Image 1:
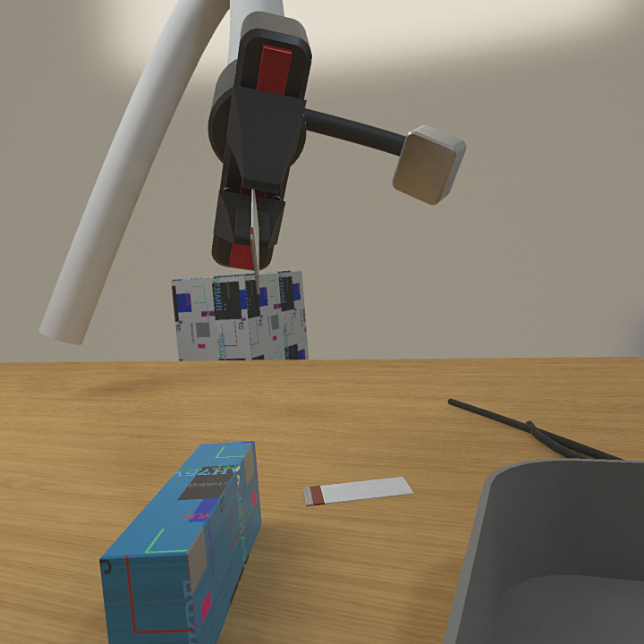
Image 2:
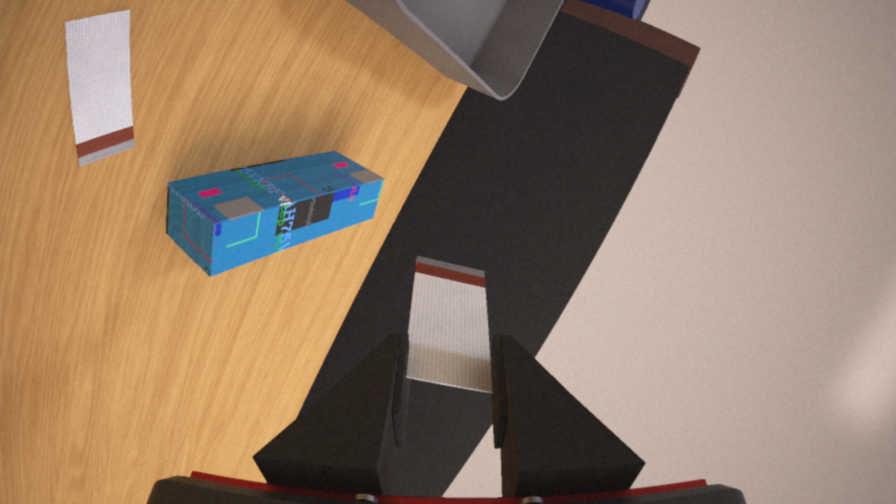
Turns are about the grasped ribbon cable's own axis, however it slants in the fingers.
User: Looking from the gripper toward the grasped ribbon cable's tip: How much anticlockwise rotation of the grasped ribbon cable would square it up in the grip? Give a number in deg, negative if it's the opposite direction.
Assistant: 14.9
